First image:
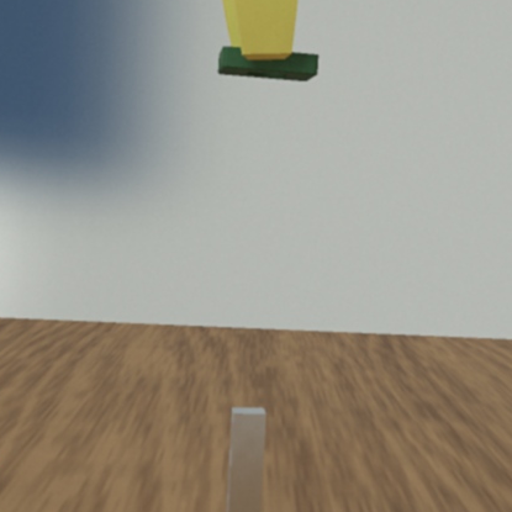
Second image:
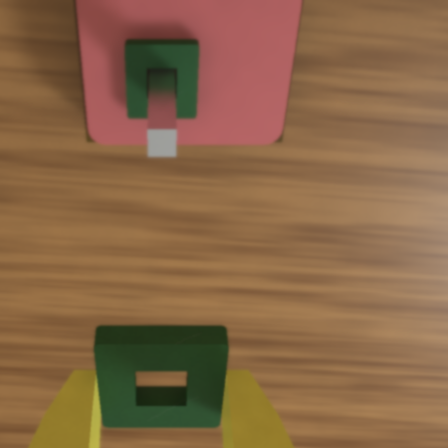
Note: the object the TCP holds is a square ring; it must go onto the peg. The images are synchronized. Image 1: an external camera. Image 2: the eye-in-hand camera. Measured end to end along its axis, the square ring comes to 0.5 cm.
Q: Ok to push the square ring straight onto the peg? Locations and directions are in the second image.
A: Yes. It's lined up and straight, so guide it straight on.
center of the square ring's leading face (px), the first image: (266, 74)
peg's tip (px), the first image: (249, 410)
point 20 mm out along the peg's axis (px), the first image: (253, 328)
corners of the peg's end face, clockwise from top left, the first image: (232, 407), (263, 408), (266, 413), (234, 413)
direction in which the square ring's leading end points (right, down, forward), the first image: [-0.06, 1.00, 0.04]
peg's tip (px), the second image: (162, 143)
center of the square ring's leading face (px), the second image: (161, 368)
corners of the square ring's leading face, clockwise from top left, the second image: (94, 323), (227, 323), (218, 407), (104, 407)
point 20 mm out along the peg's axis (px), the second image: (162, 184)
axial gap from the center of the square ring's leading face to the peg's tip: 81 mm
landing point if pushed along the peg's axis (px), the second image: (161, 144)
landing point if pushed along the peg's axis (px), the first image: (247, 410)
